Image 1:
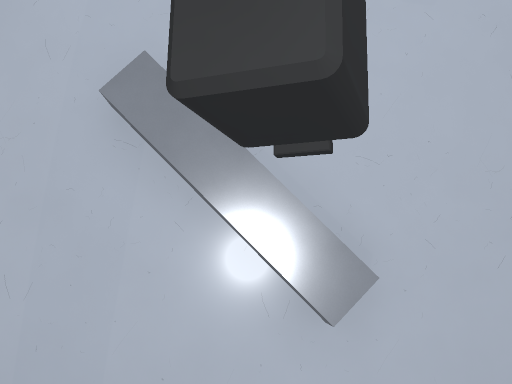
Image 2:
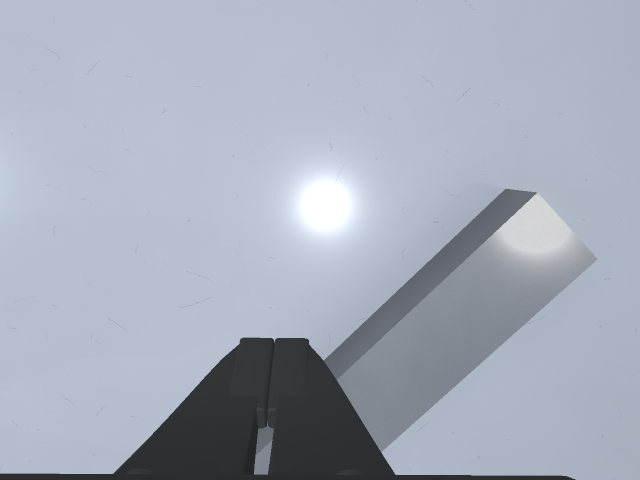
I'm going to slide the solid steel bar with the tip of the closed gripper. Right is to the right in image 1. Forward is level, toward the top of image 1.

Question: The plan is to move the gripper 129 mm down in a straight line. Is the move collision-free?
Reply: No
